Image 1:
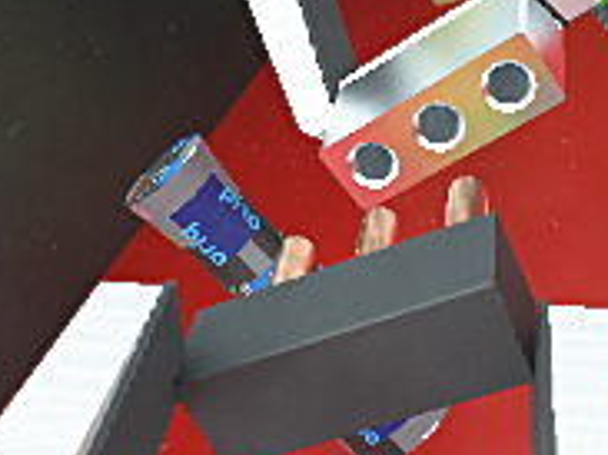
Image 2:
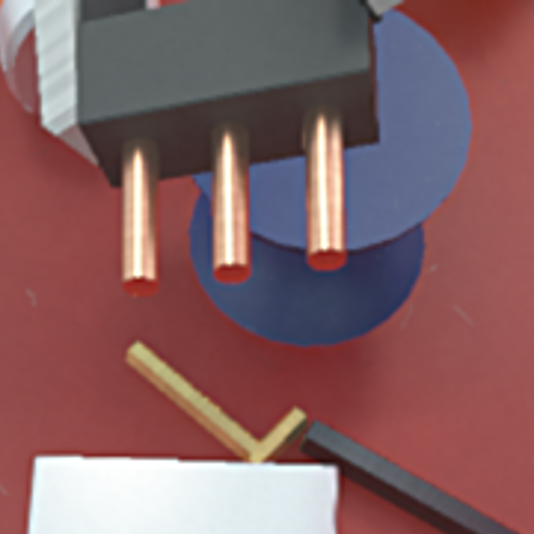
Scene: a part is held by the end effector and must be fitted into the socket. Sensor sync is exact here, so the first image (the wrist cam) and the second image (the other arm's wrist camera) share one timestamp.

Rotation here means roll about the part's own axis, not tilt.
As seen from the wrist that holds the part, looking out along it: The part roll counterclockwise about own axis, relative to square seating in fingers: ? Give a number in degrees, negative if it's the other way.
+24
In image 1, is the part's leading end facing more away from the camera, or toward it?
away
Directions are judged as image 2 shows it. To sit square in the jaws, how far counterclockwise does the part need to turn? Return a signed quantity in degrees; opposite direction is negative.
+24
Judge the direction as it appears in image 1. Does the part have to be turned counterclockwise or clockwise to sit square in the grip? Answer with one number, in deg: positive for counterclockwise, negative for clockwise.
-24
